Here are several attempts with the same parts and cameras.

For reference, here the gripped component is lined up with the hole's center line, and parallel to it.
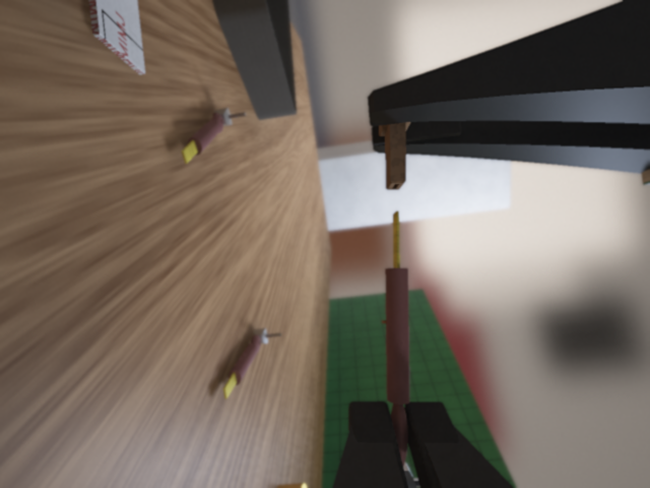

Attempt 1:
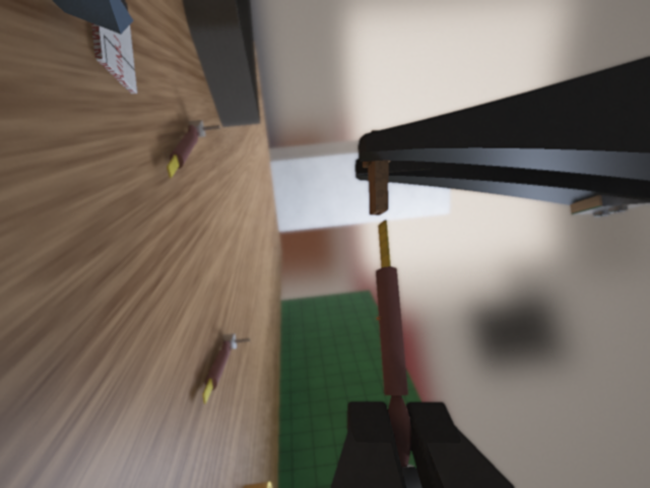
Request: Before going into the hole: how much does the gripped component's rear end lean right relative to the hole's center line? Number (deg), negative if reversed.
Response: 4
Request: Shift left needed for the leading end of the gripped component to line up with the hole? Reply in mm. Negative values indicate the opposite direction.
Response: 1
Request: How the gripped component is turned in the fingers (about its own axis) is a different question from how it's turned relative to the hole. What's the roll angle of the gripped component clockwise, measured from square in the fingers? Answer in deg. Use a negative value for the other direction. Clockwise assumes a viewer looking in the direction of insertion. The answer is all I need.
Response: 19
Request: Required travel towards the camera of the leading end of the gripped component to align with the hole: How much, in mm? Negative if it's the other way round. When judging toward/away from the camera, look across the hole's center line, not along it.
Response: -3
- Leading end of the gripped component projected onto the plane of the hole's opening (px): (382, 211)
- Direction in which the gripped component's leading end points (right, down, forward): [-0.03, -0.95, 0.31]
